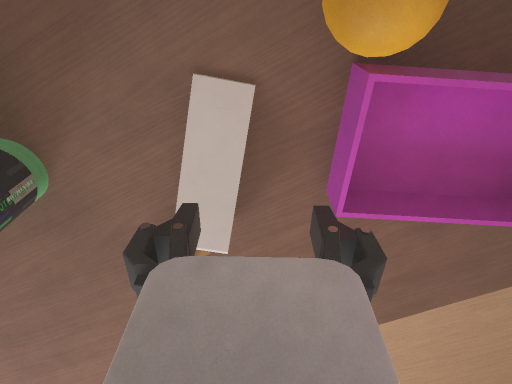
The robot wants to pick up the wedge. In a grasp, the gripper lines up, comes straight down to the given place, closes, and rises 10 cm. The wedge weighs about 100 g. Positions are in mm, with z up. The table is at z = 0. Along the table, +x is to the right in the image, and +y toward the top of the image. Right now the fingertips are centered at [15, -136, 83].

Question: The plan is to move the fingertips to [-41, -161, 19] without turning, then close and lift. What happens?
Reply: A finger hits the wedge on the way in.

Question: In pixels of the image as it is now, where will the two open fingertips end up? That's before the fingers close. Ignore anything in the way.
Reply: [142, 195] and [222, 197]

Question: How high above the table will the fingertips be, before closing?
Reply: 19 mm
